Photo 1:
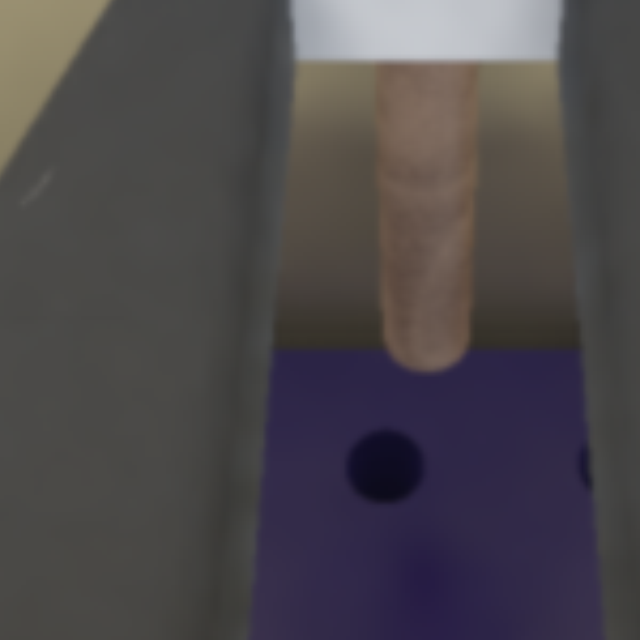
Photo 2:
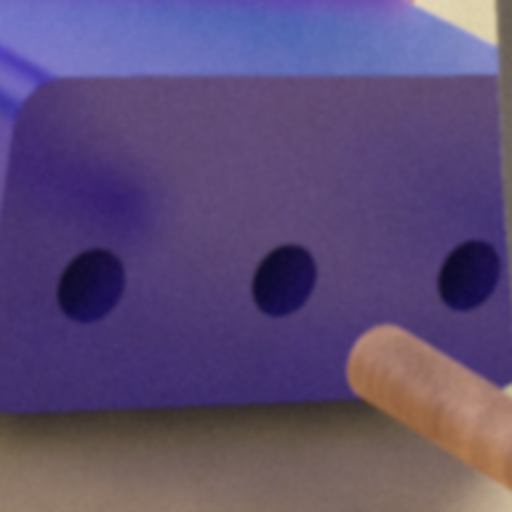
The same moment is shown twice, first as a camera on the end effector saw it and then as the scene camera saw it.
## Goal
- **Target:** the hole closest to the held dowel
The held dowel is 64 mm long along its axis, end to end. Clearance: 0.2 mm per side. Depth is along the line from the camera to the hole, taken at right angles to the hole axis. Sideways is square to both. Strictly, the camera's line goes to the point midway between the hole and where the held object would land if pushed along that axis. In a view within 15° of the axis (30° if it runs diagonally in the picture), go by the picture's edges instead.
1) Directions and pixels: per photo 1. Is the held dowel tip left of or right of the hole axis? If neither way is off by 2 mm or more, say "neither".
Right
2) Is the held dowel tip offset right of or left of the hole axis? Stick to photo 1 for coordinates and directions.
Right
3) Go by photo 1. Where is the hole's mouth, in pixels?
x=385, y=466
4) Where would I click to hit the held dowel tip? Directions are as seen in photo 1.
x=426, y=333
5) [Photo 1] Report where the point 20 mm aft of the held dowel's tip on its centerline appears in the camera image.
x=426, y=155
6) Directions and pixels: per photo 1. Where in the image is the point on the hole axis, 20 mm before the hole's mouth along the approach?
x=380, y=327
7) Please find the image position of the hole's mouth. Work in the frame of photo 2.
x=284, y=280
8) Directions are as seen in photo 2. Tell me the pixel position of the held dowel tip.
x=380, y=362
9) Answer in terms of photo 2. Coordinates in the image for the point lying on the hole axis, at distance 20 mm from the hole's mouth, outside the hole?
x=420, y=364
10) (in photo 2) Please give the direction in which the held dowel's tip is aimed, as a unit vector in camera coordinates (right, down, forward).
[-0.47, -0.26, 0.85]
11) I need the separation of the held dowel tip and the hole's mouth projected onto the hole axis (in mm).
19
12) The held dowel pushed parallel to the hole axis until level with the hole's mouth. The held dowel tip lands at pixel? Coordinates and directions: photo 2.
x=250, y=281
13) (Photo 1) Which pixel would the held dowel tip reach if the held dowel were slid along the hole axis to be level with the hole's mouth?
x=426, y=465
